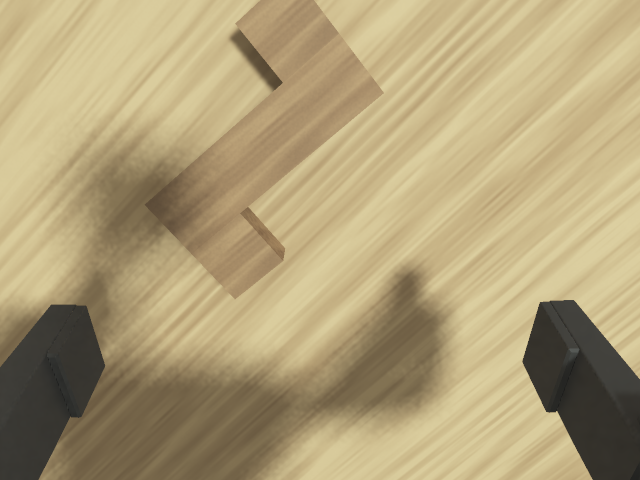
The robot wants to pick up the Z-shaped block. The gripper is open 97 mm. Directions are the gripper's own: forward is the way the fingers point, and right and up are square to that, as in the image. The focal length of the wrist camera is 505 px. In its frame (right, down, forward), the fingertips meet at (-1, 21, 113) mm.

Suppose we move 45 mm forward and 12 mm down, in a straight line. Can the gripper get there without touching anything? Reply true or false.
true

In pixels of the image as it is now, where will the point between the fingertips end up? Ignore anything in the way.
(314, 263)

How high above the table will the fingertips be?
15 mm
